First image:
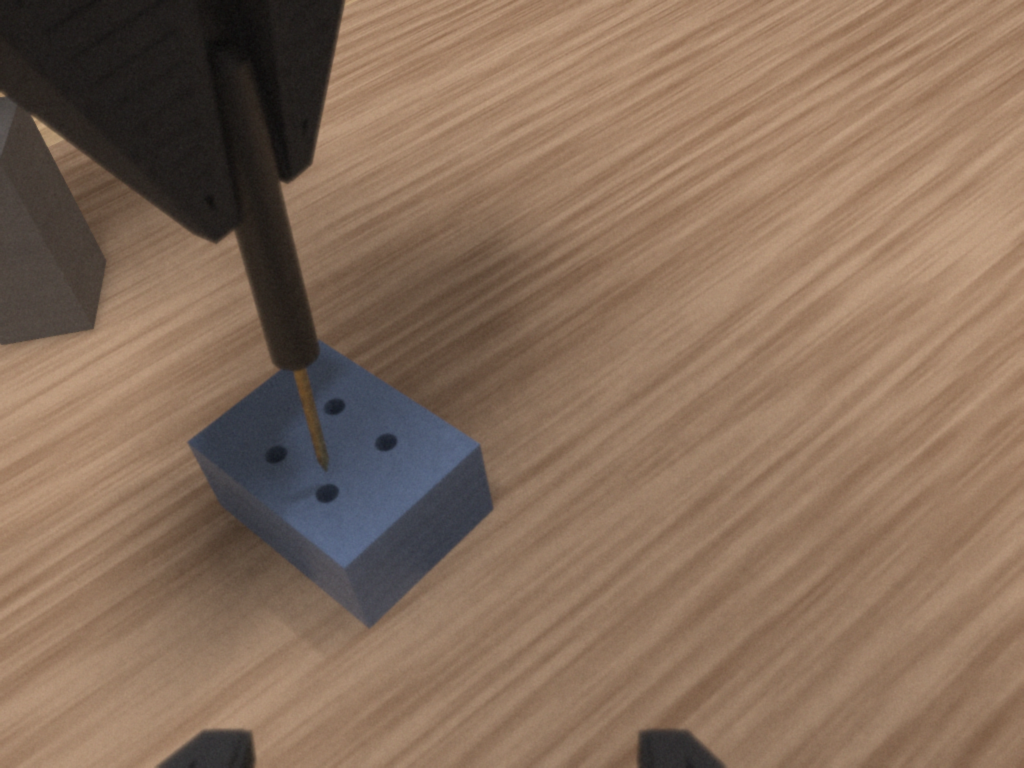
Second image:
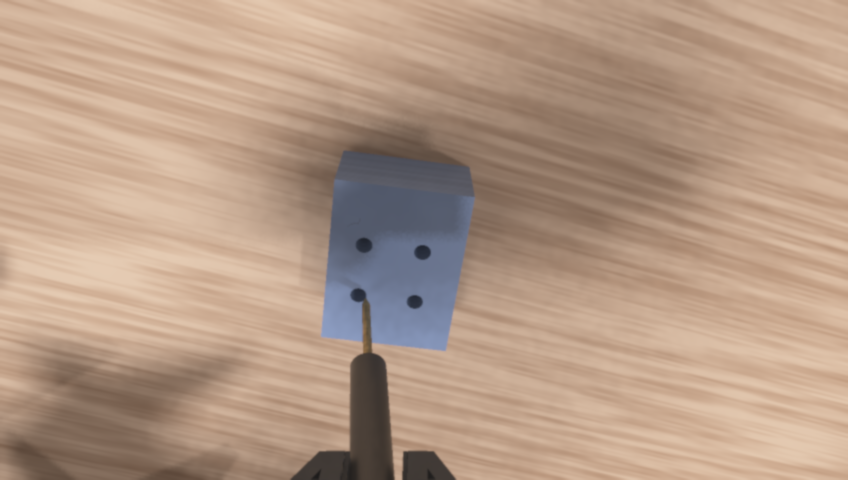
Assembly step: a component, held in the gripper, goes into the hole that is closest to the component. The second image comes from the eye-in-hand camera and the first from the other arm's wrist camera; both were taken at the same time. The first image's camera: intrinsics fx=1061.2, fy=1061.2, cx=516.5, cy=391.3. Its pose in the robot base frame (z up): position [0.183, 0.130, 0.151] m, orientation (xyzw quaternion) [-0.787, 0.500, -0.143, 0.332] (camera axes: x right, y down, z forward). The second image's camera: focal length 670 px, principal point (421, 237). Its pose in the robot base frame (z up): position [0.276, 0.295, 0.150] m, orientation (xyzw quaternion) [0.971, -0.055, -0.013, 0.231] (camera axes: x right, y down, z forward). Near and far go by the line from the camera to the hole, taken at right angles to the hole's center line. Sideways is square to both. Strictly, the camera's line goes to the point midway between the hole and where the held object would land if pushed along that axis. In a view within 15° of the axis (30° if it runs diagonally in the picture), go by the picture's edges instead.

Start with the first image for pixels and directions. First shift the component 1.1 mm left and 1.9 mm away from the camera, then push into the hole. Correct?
No. That move goes the wrong way. Swing the component's back end 5 degrees left and 3 degrees toward the camera, pivoting on its tip. Shift the component 1.1 mm left and 1.9 mm toward the camera. Then slide it straight in.
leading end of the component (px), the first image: (326, 471)
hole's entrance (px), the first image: (327, 493)
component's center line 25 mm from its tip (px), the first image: (295, 354)
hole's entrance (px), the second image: (358, 295)
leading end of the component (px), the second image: (365, 298)
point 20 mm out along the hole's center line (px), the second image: (350, 347)
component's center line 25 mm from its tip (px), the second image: (368, 367)
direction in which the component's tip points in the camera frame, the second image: [-0.09, -0.45, 0.89]
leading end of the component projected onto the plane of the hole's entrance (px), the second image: (366, 291)
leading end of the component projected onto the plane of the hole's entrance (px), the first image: (330, 482)
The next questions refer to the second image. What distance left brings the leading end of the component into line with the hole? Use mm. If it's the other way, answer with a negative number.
+1.8
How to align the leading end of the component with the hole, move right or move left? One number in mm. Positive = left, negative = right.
+1.8
